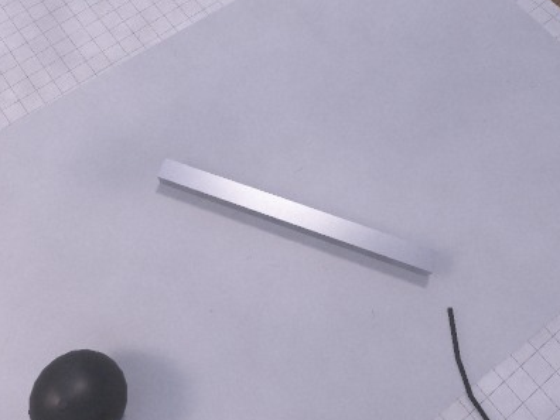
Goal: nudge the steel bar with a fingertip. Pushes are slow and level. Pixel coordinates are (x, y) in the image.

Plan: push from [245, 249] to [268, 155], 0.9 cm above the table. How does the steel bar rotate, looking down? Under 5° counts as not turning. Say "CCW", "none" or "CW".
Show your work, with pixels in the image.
In the image, it goes mostly up.
The center of mass is at [291, 215].
The push's line passes left of the center of mass.
Pushing up, left of the center of mass, turns it clockwise.
Answer: CW
